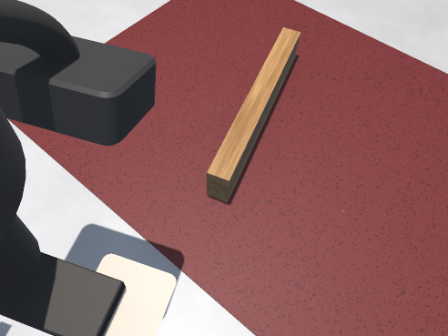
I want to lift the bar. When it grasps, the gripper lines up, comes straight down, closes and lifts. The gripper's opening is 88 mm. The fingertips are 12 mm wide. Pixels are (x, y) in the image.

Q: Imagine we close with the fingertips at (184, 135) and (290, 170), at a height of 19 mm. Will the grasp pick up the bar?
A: Yes.
